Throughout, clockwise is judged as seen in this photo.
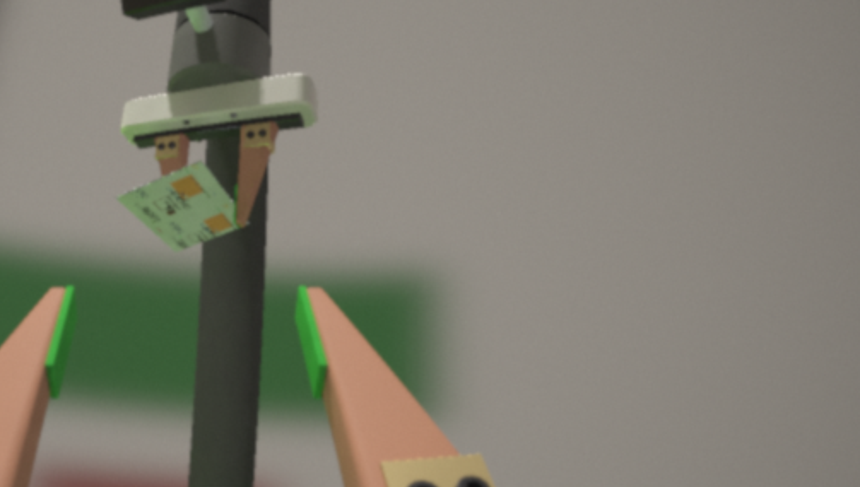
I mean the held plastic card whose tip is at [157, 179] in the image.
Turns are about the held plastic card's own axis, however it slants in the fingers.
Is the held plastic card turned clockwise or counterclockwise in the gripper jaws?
Counterclockwise
